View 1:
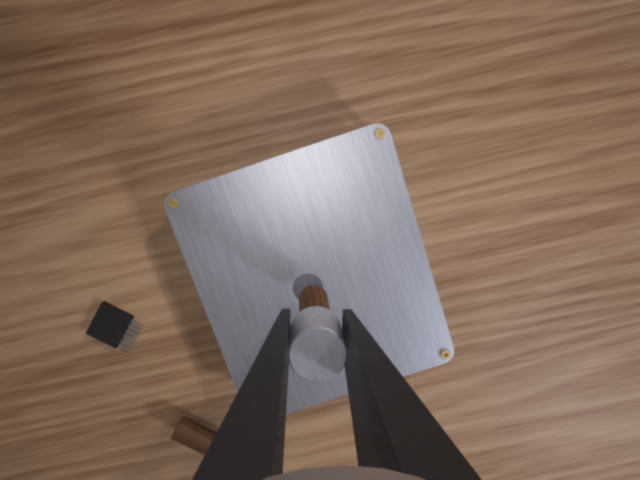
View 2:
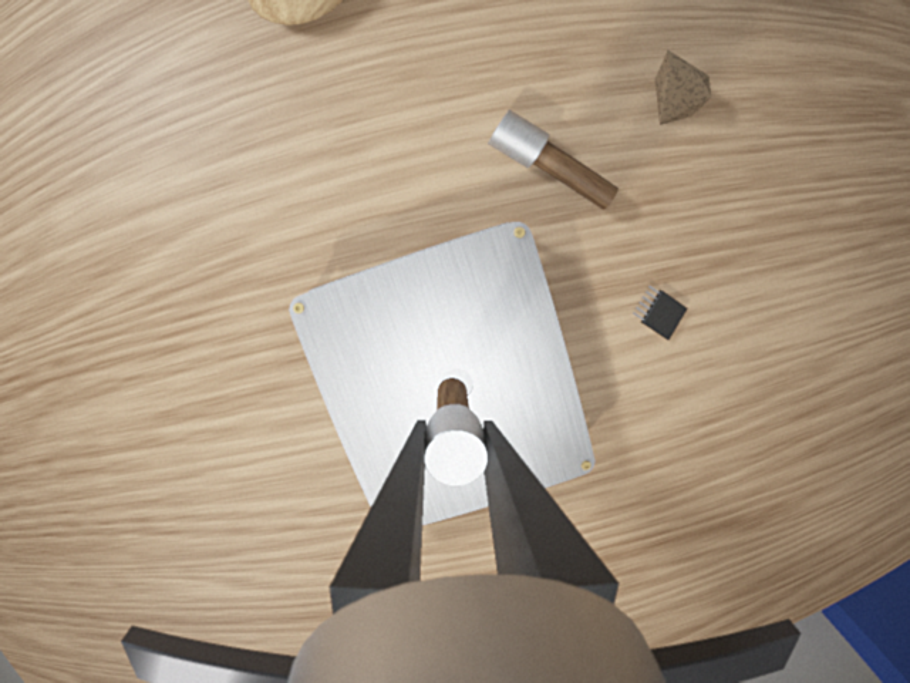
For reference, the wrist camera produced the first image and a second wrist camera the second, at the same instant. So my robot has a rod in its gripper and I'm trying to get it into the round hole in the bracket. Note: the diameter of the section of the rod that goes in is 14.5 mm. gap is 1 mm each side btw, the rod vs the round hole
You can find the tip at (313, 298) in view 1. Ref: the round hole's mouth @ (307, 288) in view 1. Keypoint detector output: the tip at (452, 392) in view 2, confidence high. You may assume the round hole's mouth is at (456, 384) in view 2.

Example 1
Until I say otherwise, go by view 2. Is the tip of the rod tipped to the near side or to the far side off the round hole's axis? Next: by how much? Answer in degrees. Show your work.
If it were straight, the rod would be seen about 18° from end-on
It's seen about 19° from end-on
Its rear end leans 19 - 18 = 1° to the far side, so its tip points to the near side
Answer: 1° to the near side
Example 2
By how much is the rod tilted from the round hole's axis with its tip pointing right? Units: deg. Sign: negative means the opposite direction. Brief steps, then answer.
Tip at (452, 392)
50 mm back along its center line: (454, 436)
If it were straight, that would be at (454, 434)
The difference has a component of 0.3 px left
At about 2.71 px/mm, that's 0.3 / 2.71 = 0.1 mm
Its rear end leans asin(0.1 / 50) = 0° that way
Answer: 0
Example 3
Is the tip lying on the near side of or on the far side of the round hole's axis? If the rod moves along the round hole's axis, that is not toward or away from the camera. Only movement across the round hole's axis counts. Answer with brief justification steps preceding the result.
View 2: tip at (452, 392), round hole at (456, 384)
View 1: tip at (313, 298), round hole at (307, 288)
Let g be the gap along the axis, d the offset away from view 2's camera, and s the offset to the right in view 2
s ≈ -2.6 mm
In view 2 it looks 3.2 mm out along the axis: 0.3 g + 0.95 d + 0.02 s = 3.2
In view 1 it looks 5.3 mm out along the axis: 0.29 g - 0.95 d + 0.05 s = 5.3
Solving: g = 14.7 mm, d = -1.2 mm
Answer: Near side
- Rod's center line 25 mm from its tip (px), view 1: (314, 314)
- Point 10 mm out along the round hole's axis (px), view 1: (308, 293)
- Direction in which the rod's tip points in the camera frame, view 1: [-0.03, -0.17, 0.99]
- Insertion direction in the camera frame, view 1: [-0.03, -0.19, 0.98]
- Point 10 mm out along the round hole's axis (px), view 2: (457, 390)
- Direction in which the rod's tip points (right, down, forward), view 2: [-0.03, -0.23, 0.97]
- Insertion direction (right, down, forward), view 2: [-0.03, -0.22, 0.98]
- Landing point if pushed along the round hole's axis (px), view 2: (451, 382)
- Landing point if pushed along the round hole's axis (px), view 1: (312, 289)
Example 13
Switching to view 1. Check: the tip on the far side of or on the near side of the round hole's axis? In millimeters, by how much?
1.1 mm to the far side
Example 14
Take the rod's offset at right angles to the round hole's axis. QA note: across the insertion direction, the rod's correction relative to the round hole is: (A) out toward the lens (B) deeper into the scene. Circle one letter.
A
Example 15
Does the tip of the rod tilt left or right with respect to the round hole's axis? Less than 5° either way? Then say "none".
none
